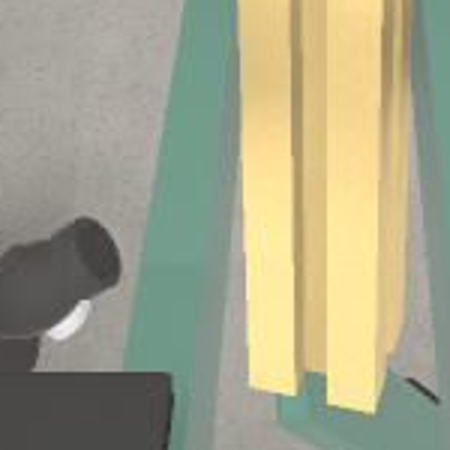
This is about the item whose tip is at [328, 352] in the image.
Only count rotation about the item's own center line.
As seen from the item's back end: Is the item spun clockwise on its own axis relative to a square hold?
Yes

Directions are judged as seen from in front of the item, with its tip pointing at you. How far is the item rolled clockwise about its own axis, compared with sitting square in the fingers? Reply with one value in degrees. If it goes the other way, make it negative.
-16

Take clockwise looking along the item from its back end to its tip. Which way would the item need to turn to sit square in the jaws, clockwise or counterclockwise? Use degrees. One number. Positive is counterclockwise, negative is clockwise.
16
